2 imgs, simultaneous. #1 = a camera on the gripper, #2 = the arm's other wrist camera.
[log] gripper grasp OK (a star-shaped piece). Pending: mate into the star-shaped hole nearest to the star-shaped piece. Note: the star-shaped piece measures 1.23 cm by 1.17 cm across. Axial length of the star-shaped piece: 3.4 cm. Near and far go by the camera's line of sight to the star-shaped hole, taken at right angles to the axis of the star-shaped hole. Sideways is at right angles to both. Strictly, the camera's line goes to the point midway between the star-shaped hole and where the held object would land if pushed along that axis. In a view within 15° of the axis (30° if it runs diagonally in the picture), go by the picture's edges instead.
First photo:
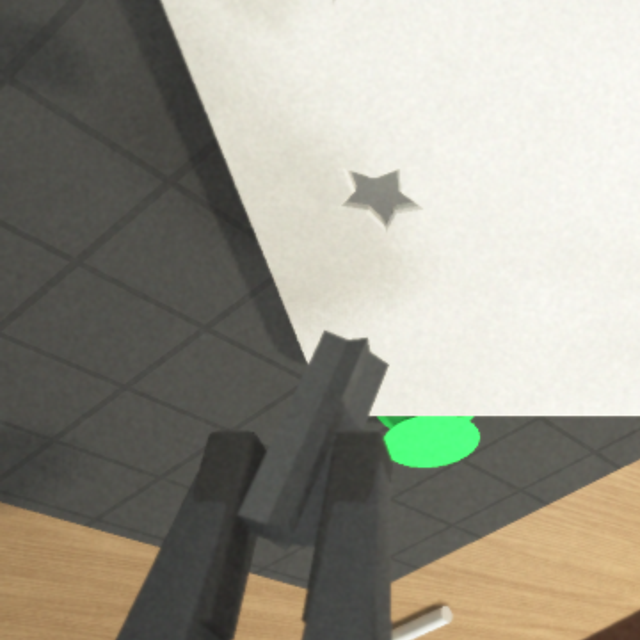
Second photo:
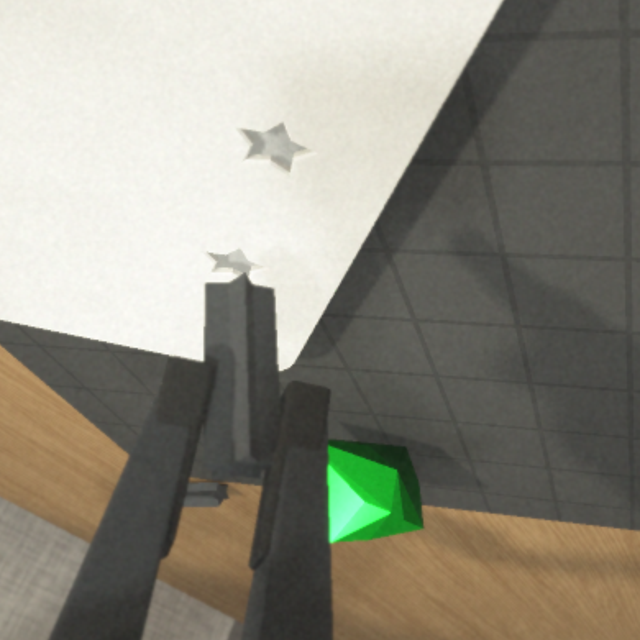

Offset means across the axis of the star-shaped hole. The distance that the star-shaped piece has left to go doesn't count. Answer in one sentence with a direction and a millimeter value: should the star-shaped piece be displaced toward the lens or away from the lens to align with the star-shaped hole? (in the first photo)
It should be displaced 1.7 mm toward the lens.
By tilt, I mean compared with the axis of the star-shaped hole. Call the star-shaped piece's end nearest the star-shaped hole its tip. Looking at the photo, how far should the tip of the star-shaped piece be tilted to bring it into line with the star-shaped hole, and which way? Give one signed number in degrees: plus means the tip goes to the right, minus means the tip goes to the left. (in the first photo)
-10°
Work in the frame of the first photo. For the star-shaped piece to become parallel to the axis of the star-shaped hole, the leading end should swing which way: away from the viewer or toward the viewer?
away
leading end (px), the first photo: (352, 351)
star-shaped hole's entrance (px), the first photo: (377, 198)
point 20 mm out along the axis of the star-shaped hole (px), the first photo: (362, 271)
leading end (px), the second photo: (238, 291)
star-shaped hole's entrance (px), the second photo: (274, 149)
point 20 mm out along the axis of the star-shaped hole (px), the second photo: (256, 224)
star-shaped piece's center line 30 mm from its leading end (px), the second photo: (241, 447)
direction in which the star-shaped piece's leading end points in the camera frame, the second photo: [-0.18, -0.85, 0.49]
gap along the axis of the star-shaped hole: 36.9 mm
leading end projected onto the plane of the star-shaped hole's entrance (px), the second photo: (273, 142)
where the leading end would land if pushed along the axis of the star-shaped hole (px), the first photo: (382, 205)
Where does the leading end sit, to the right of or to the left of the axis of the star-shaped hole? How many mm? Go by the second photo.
left, 0.5 mm
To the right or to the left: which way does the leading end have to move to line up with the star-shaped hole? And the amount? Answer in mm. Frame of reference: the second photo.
right, 0.5 mm
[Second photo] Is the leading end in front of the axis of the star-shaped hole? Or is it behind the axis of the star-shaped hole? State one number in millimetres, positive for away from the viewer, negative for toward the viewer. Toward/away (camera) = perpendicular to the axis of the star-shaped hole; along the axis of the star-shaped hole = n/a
-2.0
